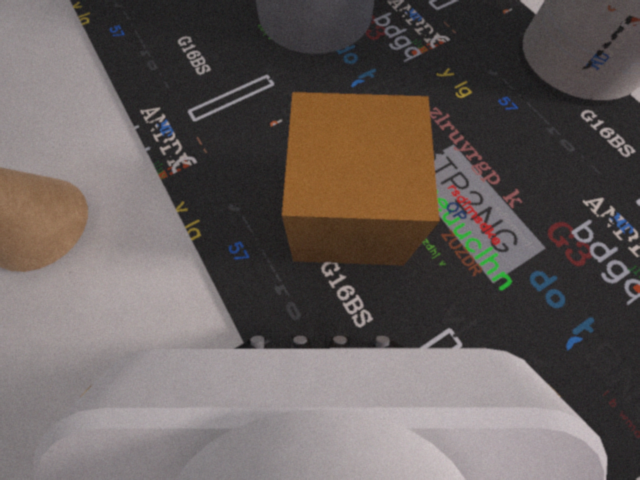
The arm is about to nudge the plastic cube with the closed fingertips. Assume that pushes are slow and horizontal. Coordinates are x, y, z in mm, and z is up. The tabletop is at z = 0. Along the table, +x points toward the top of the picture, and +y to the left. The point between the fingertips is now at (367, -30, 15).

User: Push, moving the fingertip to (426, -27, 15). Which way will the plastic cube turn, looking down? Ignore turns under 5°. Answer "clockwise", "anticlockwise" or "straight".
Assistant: clockwise
